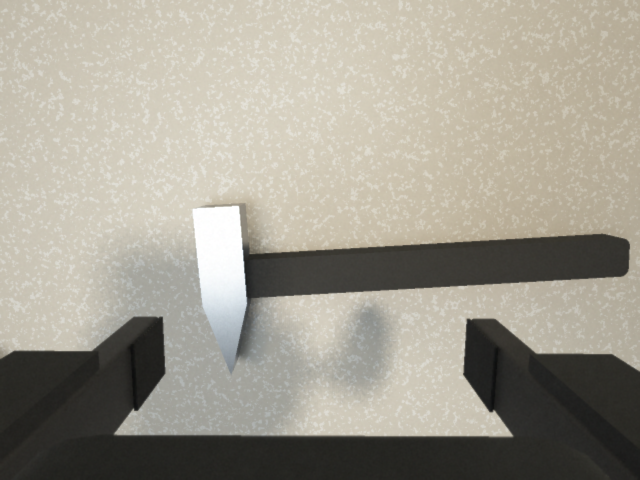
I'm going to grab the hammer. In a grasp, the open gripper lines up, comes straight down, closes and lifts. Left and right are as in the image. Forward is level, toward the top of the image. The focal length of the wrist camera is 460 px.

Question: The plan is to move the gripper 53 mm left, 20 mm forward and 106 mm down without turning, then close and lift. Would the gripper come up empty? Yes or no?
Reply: No

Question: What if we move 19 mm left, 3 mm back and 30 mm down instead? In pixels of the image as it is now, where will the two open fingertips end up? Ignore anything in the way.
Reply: (138, 321) and (386, 323)

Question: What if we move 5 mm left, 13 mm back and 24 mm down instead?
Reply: (175, 353) and (428, 354)

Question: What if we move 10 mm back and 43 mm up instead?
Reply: (100, 468) and (526, 470)
